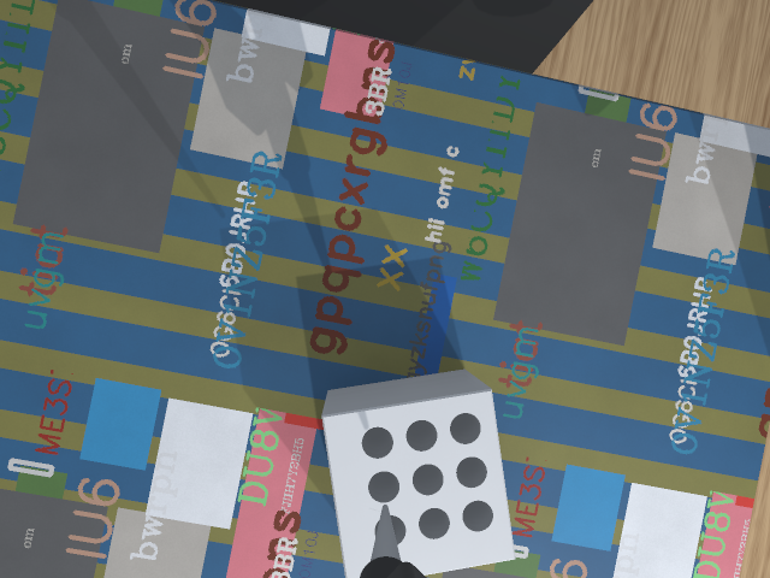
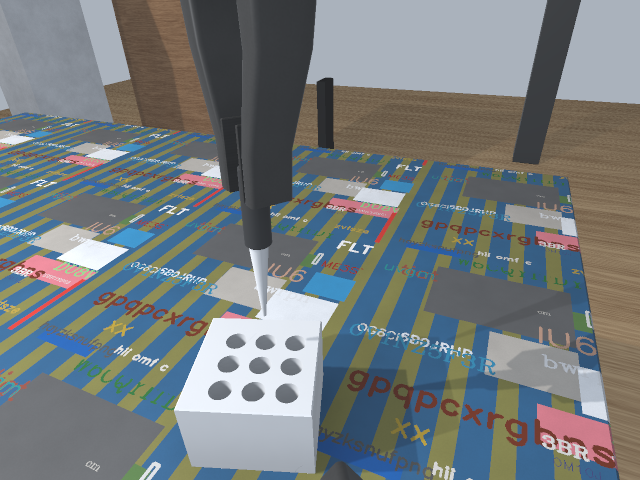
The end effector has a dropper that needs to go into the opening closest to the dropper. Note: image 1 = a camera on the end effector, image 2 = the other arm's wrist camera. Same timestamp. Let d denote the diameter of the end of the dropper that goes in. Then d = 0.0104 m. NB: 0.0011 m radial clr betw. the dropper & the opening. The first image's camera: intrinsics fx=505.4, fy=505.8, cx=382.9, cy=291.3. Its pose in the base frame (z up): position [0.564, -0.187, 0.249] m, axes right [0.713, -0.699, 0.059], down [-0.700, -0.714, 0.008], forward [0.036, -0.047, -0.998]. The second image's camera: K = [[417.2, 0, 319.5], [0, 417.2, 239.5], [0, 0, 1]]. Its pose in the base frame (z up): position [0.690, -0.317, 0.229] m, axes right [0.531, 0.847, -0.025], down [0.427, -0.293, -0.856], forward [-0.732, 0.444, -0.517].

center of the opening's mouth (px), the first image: [383, 487]
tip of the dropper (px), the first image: [385, 507]
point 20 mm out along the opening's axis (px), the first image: [387, 509]
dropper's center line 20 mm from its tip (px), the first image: [385, 534]
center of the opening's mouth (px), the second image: [265, 342]
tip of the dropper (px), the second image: [264, 315]
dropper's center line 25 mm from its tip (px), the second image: [261, 278]
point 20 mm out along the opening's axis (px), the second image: [262, 316]
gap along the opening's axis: 20 mm
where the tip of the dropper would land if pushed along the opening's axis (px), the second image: [267, 341]
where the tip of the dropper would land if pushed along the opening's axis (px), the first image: [382, 484]
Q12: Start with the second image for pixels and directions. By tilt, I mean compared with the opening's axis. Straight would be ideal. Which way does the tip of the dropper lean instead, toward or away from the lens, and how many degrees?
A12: Toward the lens, 3°
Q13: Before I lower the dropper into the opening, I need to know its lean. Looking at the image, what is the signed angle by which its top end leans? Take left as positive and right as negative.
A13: -2°
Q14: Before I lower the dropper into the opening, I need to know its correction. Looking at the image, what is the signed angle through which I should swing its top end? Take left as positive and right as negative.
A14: 2°
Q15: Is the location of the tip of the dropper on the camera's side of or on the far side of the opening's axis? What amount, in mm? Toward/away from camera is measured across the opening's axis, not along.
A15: 0 mm
